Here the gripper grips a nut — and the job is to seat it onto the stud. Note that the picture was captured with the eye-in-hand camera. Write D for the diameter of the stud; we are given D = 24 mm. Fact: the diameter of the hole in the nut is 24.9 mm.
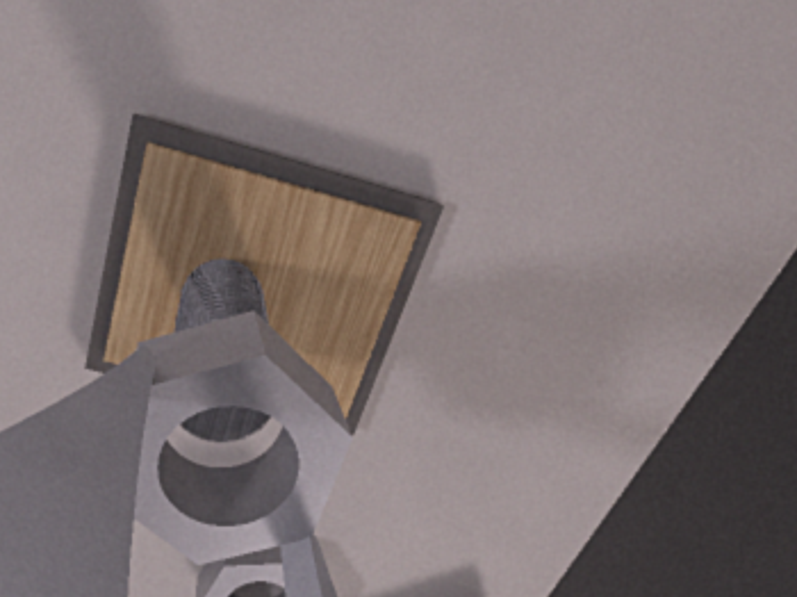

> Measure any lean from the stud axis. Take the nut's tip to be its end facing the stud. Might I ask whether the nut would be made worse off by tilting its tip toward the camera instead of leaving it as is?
Yes
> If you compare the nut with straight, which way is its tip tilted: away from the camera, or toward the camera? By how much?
Toward the camera, 3 degrees
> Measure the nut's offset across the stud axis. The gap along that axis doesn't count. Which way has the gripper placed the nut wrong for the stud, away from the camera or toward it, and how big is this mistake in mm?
Away from the camera, 1.6 mm.
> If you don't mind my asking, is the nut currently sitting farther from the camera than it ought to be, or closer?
farther
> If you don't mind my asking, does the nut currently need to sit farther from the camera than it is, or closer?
closer
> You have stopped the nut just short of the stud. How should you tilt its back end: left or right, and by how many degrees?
Left, 3°
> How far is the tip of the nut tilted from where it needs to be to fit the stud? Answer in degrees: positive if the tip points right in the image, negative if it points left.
-3°
